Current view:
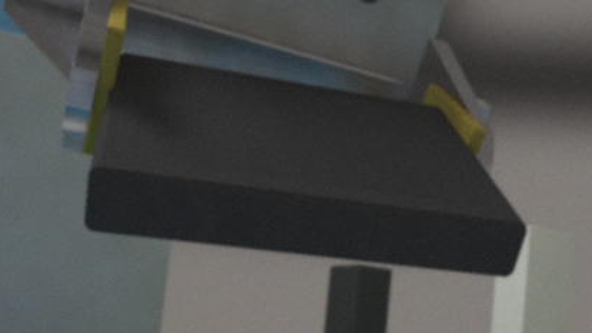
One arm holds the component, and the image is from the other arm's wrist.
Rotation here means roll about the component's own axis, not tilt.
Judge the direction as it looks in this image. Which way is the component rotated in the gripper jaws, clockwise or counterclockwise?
counterclockwise

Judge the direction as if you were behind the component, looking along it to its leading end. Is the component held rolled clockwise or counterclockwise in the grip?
clockwise

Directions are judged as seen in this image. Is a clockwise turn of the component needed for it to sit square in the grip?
yes
